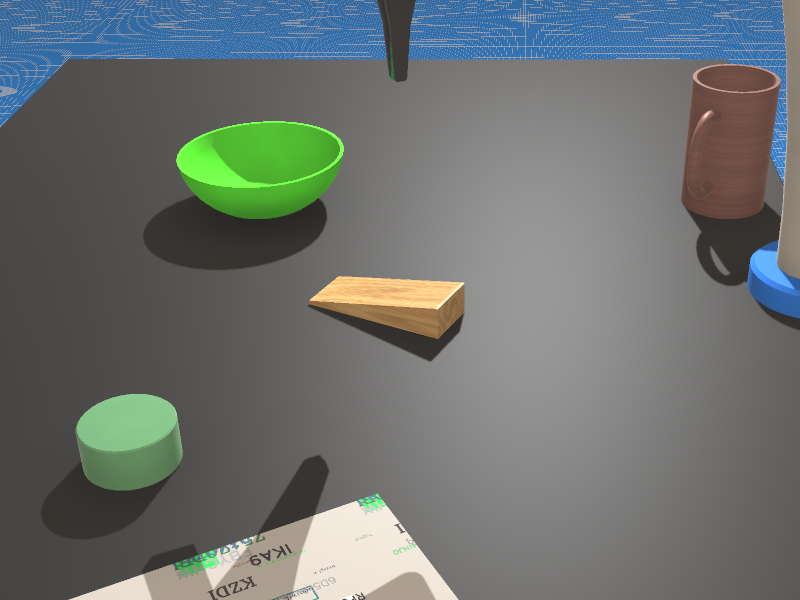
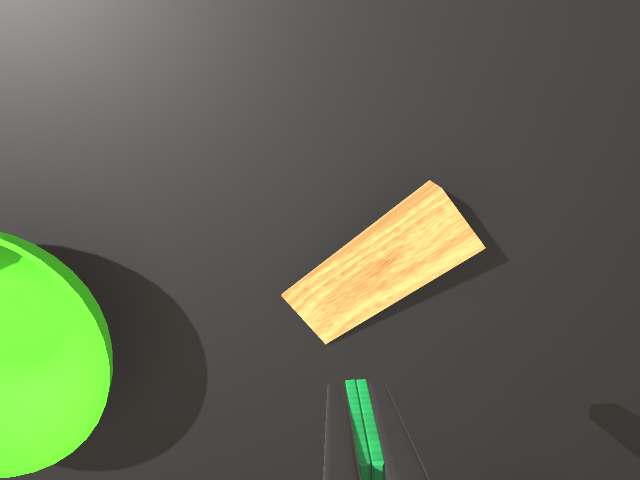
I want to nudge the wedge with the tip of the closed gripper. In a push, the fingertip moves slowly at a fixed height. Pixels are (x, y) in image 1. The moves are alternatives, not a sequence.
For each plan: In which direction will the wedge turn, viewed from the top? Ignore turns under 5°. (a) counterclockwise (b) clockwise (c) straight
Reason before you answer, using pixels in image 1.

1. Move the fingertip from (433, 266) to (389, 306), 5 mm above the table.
Center of mass: (402, 302)
Looking along the push, its line passes 8 mm right of the center of mass.
Pushing on the right turns it counterclockwise.
Answer: a

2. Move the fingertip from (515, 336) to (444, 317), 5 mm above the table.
Center of mass: (402, 302)
The line of the push goes through the center of mass.
That leaves almost no lever to turn it.
Answer: c

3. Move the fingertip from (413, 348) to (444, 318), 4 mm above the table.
Center of mass: (402, 302)
Looking along the push, its line passes 33 mm right of the center of mass.
Pushing on the right turns it counterclockwise.
Answer: a

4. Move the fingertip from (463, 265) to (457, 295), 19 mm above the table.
Center of mass: (402, 302)
Looking along the push, its line passes 40 mm left of the center of mass.
Pushing on the left turns it clockwise.
Answer: b

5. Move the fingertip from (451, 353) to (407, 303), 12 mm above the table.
Center of mass: (402, 302)
The line of the push goes through the center of mass.
The fingertip meets that side 53° from head-on, so it slides along it, and the force ends up right of the center of mass.
That turns it counterclockwise.
Answer: a

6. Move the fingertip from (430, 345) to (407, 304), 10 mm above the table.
Center of mass: (402, 302)
Looking along the push, its line passes 2 mm right of the center of mass.
The fingertip meets that side 45° from head-on, so it slides along it, and the force ends up right of the center of mass.
That turns it counterclockwise.
Answer: a
